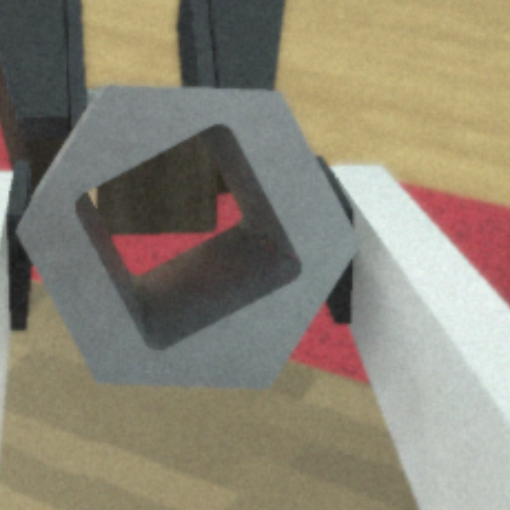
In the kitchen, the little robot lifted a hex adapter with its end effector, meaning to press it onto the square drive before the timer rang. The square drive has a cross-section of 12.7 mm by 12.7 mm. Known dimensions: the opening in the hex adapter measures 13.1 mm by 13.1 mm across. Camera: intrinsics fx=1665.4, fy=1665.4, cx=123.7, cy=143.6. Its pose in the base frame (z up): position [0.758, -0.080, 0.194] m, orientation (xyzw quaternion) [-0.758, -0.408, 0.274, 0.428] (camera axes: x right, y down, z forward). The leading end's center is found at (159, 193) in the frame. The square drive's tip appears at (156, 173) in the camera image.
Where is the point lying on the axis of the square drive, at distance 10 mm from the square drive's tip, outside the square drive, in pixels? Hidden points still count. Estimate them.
(166, 179)
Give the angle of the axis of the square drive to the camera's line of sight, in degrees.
6°
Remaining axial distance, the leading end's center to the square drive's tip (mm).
Can't tell exactly when looking along the axis: roughly 0 to 12 mm. A look from the side would settle it.
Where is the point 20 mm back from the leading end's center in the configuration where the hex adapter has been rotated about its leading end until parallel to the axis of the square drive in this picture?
(180, 208)
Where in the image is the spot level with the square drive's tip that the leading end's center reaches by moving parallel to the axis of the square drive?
(158, 192)
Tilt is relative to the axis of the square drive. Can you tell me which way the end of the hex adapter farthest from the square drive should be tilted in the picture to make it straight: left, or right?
Right
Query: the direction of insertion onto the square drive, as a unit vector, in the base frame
[-0.82, 0.37, -0.44]
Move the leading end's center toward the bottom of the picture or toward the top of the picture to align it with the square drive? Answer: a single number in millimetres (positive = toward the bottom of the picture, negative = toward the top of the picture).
-2.0
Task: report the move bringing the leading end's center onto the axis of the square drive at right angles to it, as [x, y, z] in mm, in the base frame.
[-0.8, 0.4, 1.8]
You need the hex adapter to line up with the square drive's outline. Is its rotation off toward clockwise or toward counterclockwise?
It's off toward counterclockwise.
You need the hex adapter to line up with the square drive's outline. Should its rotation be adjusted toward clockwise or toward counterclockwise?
It should be adjusted toward clockwise.
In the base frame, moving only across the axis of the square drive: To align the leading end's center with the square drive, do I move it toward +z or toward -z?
+z
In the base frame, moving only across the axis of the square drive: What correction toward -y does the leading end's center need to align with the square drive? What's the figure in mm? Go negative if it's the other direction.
-0.4
